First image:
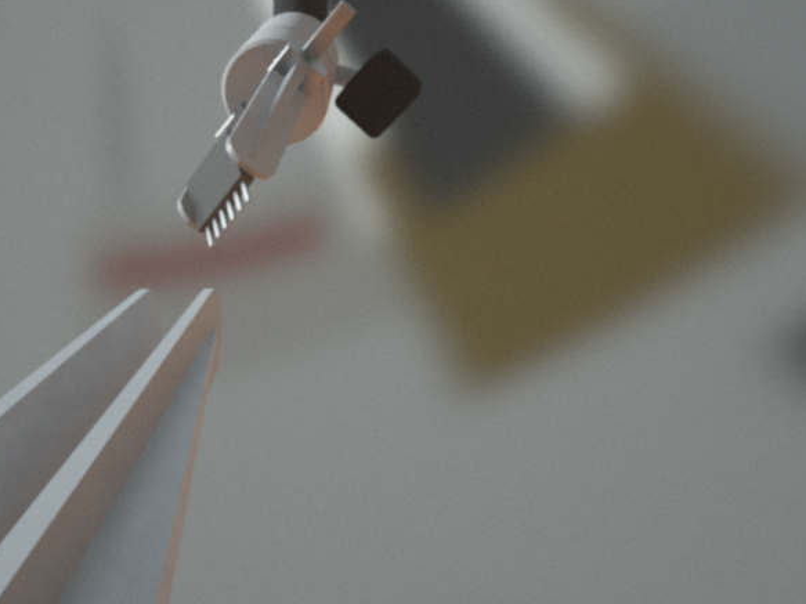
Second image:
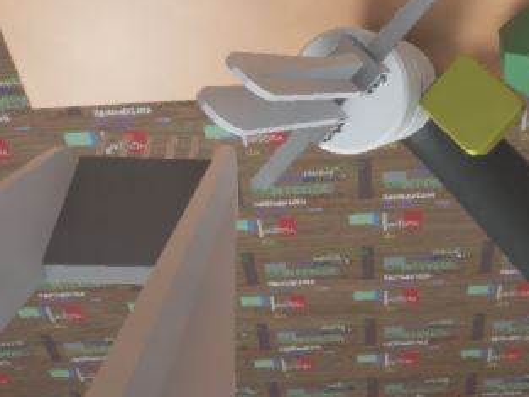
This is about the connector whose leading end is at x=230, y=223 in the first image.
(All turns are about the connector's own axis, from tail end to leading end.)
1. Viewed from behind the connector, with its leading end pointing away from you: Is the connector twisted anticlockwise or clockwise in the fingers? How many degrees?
3° clockwise
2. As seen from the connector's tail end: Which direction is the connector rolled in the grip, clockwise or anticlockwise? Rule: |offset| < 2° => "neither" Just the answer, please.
clockwise
